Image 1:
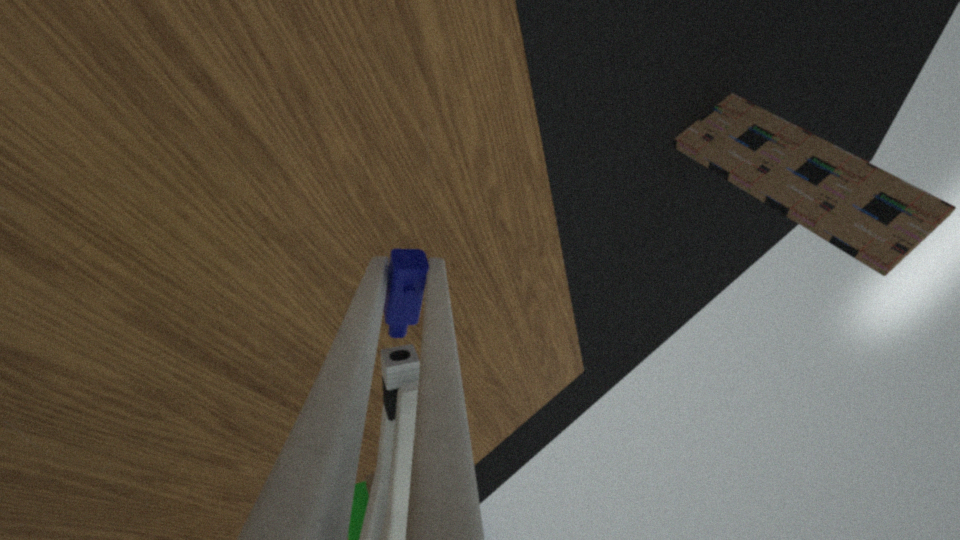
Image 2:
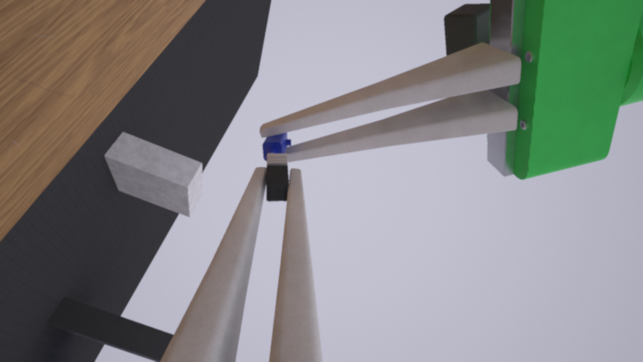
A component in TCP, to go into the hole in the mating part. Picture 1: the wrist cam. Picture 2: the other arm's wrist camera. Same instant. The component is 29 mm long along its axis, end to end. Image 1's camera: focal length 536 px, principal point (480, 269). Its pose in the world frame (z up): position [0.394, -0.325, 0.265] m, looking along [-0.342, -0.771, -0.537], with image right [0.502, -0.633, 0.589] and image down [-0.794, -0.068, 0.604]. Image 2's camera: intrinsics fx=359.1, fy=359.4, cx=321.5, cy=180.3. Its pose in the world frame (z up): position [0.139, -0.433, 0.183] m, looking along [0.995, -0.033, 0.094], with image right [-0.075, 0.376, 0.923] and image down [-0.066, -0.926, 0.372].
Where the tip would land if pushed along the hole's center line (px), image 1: (397, 348)
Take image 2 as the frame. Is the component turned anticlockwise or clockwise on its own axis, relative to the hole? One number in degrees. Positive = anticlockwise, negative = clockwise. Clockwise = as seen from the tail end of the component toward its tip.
-4
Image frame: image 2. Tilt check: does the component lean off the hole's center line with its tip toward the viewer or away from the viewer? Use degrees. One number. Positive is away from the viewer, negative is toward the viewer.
-7
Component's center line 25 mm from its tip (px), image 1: (407, 270)
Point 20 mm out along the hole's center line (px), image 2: (276, 144)
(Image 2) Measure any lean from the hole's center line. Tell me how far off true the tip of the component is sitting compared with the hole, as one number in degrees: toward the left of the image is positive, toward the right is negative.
9°
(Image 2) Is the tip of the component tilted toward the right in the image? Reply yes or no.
no
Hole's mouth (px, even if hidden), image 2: (277, 163)
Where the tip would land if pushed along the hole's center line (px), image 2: (269, 163)
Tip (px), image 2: (269, 157)
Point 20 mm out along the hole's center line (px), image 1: (398, 301)
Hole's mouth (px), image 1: (399, 355)
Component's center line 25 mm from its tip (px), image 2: (277, 140)
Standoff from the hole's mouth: 5.8 mm
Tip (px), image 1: (397, 333)
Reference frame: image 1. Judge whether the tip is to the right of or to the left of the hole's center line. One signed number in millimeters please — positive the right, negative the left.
-0.6
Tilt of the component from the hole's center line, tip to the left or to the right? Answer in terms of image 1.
Left
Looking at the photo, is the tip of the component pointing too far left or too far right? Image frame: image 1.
It's pointing too far left.
